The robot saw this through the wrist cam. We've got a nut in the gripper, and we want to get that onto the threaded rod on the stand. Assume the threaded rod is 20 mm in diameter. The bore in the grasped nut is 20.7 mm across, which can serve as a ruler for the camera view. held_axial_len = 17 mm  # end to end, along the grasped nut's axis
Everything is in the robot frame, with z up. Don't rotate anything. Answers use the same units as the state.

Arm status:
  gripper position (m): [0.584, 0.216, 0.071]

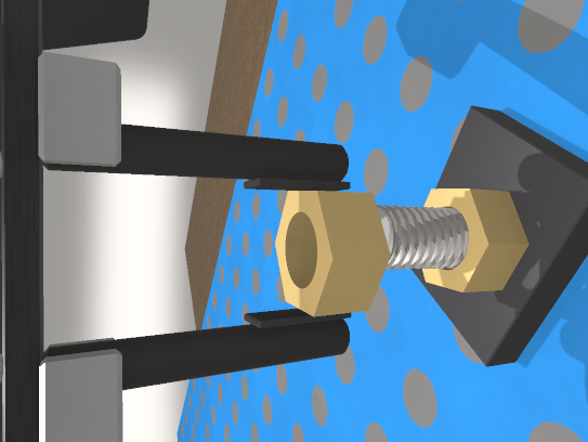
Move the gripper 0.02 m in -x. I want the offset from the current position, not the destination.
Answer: [-0.020, 0.000, 0.000]

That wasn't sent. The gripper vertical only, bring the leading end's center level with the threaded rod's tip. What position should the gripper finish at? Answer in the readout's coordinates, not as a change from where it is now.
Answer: [0.584, 0.216, 0.064]
